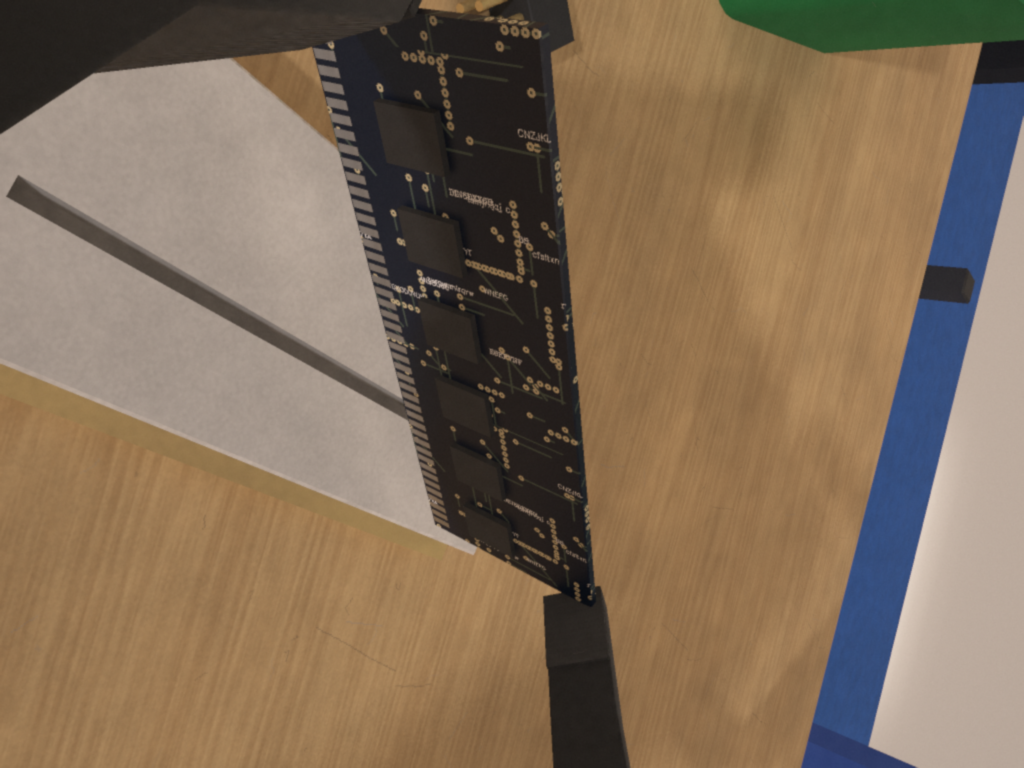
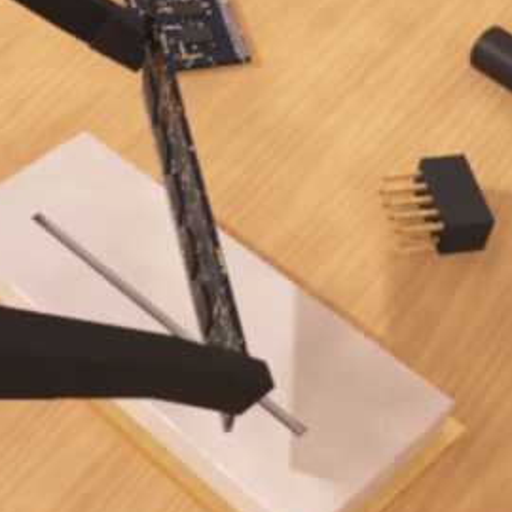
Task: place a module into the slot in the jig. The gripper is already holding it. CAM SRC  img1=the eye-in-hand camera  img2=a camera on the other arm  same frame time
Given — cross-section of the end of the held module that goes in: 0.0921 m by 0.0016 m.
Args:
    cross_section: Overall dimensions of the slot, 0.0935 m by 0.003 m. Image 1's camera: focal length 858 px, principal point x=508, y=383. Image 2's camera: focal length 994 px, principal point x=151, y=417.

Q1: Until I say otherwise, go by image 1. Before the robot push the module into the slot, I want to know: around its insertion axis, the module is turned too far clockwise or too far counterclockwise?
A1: Too far clockwise
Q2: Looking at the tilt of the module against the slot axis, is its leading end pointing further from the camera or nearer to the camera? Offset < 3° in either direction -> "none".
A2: nearer
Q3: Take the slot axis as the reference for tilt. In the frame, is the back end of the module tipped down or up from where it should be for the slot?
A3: down
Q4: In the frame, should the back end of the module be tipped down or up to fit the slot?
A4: up
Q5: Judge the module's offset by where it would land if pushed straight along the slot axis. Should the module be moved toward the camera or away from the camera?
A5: toward the camera
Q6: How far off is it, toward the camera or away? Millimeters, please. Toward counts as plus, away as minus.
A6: -2.1 mm
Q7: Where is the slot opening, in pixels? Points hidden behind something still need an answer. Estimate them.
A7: x=294, y=346
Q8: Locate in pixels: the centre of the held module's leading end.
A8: x=385, y=318
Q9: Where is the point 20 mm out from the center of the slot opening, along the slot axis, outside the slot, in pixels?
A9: x=377, y=366
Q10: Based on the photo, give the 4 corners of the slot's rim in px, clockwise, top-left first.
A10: x=26, y=179, x=462, y=433, x=456, y=447, x=13, y=201
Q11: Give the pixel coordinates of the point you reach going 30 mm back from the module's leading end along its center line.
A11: x=549, y=381
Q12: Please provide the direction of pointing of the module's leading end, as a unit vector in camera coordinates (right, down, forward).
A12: [-0.79, -0.32, 0.52]
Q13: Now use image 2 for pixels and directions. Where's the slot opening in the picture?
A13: x=159, y=315
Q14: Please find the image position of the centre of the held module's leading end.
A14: x=183, y=250
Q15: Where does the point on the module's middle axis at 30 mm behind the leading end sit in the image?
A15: x=192, y=170
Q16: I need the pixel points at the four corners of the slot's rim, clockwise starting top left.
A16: x=32, y=219, x=41, y=213, x=305, y=427, x=296, y=435
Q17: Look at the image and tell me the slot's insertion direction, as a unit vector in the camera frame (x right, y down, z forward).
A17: [0.00, 0.55, 0.84]
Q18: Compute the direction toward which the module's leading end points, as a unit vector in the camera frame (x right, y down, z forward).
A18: [-0.03, 0.39, 0.92]
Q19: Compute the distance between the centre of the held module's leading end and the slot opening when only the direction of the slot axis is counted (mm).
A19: 17.3 mm
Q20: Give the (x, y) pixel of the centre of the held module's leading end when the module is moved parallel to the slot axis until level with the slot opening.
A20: x=181, y=299
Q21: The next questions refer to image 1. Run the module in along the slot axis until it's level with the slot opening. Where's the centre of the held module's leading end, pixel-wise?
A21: x=314, y=305
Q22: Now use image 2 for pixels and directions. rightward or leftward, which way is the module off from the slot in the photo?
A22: rightward
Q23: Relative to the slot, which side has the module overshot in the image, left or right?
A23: Right
